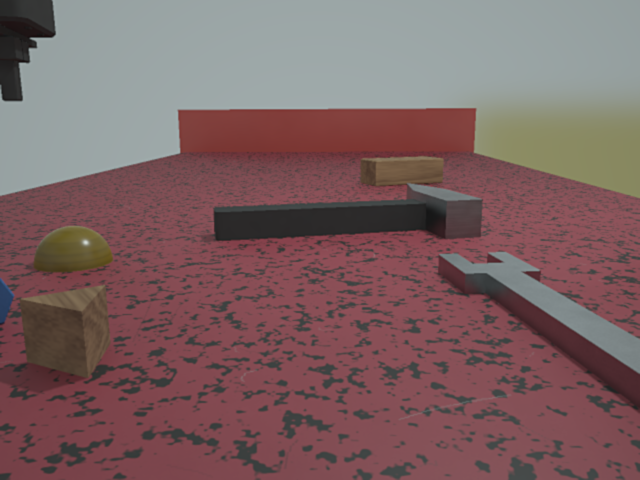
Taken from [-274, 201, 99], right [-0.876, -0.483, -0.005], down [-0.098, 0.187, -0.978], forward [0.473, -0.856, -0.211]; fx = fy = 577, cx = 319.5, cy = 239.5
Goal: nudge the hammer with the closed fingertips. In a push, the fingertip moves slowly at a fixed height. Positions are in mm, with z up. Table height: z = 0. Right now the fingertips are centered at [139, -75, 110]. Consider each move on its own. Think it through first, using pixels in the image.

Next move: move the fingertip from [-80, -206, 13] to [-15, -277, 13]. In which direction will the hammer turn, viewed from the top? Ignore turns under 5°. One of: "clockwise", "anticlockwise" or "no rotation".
Center of mass: [427, 210]
Path: [354, 226] to [324, 207]
Looking along the push, its line passes 81 mm left of the center of mass.
Pushing on the left turns it clockwise.
Answer: clockwise

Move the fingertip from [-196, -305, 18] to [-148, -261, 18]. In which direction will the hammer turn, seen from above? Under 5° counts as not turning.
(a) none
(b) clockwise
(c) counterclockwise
Center of mass: [427, 210]
Path: [529, 212] to [458, 216]
Looking along the push, its line passes 48 mm left of the center of mass.
Pushing on the left turns it clockwise.
Answer: b

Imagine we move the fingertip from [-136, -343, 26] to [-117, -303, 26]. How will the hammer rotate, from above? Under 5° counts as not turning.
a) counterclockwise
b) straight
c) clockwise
Center of mass: [427, 210]
Path: [470, 193] to [437, 197]
The line of the push goes through the center of mass.
That leaves almost no lever to turn it.
Answer: b

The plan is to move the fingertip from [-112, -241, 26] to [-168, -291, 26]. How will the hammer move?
Center of mass: [427, 210]
Path: [408, 207] to [492, 203]
Looking along the push, its line passes 39 mm right of the center of mass.
Pushing on the right turns it counterclockwise.
Answer: It slides, and turns counterclockwise by about 40° (seen from above).

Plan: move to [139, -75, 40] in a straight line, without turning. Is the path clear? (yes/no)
Path of the gripper's tip: [12, 101] to [23, 195]
Height above the table: 110 mm to 40 mm
Nothing is in the way.
Answer: yes

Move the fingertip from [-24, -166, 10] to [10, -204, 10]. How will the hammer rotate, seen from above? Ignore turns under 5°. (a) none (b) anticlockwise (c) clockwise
Center of mass: [427, 210]
Path: [267, 232] to [258, 221]
Looking along the push, its line passes 150 mm left of the center of mass.
Pushing on the left turns it clockwise.
Answer: c

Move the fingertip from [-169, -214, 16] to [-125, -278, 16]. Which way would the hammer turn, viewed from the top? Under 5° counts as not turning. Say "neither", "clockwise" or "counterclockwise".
Center of mass: [427, 210]
Path: [468, 231] to [438, 214]
Looking along the push, its line passes 3 mm right of the center of mass.
That leaves almost no lever to turn it.
Answer: neither

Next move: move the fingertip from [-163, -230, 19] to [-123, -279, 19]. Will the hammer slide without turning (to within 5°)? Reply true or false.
Center of mass: [427, 210]
Path: [467, 223] to [435, 210]
The line of the push goes through the center of mass.
That leaves almost no lever to turn it.
Answer: true
